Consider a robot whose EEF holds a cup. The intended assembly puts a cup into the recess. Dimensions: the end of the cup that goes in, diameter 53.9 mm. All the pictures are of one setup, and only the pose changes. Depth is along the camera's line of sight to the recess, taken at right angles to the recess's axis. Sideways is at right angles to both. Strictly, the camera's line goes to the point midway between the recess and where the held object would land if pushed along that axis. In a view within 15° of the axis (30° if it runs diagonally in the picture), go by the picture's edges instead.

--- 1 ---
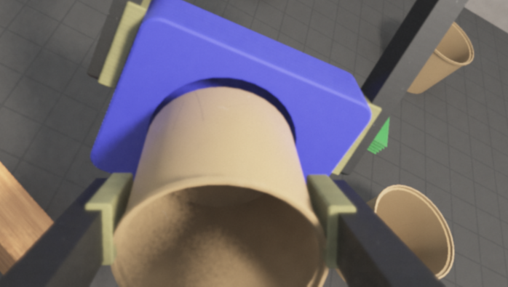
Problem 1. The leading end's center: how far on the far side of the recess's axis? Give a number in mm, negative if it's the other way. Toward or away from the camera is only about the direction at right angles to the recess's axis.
+0.1
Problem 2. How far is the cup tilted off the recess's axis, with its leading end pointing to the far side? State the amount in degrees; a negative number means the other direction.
0
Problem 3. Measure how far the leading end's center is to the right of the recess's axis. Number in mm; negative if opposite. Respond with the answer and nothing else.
-0.6
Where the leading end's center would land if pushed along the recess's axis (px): (219, 143)

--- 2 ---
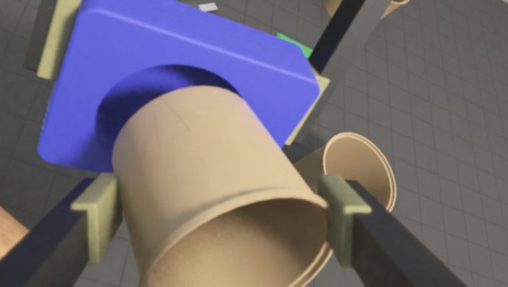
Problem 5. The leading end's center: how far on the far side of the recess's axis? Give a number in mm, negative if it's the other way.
+3.5
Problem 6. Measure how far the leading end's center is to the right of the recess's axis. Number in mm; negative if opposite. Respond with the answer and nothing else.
+4.5
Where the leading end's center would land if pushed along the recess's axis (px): (185, 133)

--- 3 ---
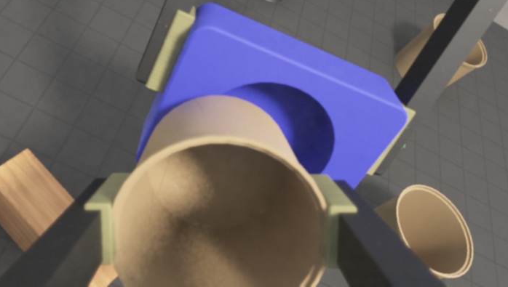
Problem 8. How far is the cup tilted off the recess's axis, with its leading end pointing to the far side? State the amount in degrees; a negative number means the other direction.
+15
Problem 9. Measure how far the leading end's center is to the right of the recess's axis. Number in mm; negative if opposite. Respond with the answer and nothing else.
-17.6
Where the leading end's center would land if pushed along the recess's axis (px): (217, 146)

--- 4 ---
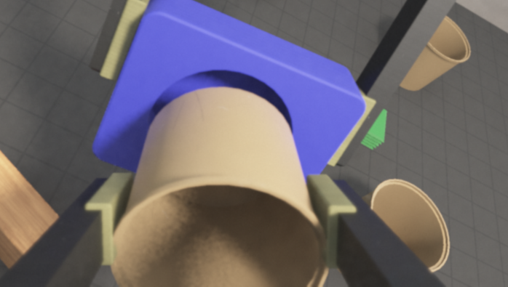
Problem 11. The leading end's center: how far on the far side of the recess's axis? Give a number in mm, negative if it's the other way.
0.0
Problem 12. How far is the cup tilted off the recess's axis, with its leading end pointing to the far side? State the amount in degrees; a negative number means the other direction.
0
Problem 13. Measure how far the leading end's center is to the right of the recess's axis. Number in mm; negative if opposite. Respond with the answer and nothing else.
0.0
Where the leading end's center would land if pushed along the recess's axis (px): (219, 135)

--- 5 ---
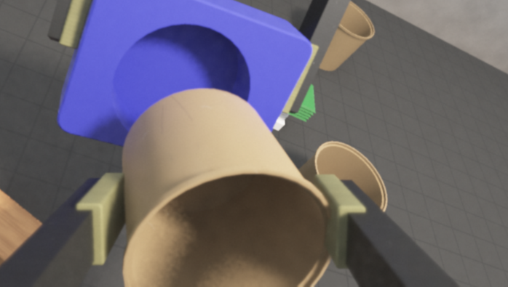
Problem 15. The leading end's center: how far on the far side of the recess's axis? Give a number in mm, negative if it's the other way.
+12.9
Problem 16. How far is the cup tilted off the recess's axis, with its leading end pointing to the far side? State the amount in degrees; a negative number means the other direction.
-1
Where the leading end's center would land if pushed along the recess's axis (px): (185, 119)

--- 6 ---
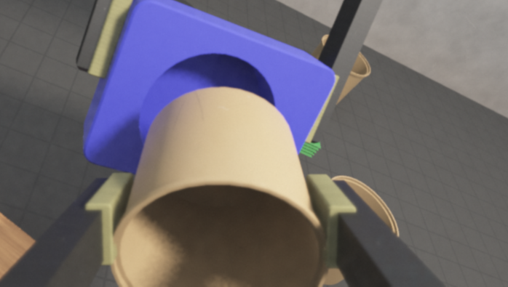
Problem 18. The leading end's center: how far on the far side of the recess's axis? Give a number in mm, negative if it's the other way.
+2.6
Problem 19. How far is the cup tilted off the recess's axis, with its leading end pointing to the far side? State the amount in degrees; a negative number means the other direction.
-1
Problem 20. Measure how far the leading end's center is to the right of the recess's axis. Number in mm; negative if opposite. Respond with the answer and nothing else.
-2.4
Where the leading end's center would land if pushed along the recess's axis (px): (206, 128)

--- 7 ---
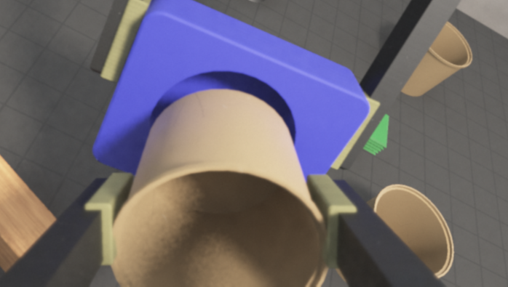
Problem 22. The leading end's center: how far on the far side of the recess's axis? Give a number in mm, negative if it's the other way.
+2.8
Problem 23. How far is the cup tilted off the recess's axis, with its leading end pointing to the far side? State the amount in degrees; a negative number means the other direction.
+4
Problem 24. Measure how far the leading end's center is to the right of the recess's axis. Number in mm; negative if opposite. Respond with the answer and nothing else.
-0.9
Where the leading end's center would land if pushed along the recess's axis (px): (219, 143)

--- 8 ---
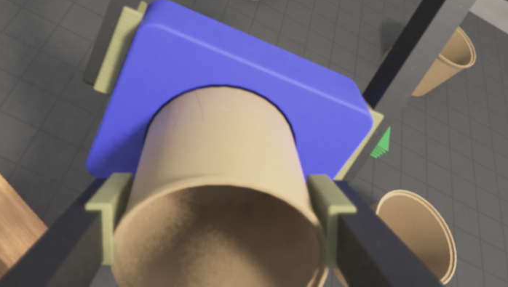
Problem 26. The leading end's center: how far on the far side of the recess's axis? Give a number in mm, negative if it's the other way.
0.0
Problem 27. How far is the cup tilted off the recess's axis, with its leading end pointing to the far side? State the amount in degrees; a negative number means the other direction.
0
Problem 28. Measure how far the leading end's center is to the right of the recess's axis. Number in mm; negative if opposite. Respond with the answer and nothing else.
0.0
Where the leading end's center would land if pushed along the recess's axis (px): (219, 151)
